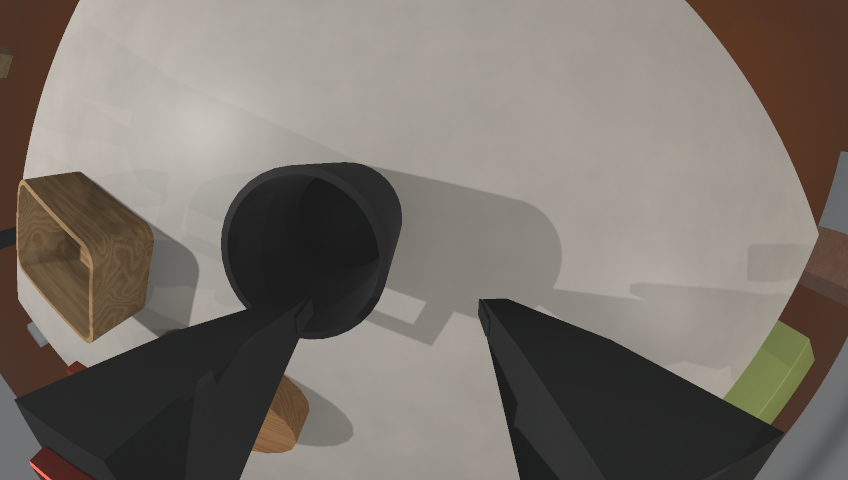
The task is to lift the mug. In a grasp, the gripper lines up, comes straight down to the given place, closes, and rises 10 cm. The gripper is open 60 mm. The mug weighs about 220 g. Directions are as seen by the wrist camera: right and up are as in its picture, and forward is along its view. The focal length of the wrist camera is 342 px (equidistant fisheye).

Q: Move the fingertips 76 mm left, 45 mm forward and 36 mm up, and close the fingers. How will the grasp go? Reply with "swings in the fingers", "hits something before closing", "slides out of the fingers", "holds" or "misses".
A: holds
